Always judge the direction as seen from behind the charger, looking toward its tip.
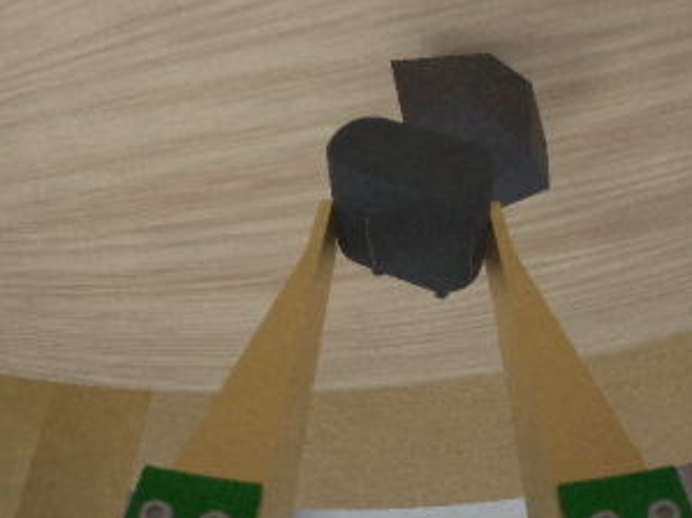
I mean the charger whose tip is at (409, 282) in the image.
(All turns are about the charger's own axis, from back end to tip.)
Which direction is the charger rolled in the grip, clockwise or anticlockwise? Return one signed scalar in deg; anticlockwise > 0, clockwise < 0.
-24
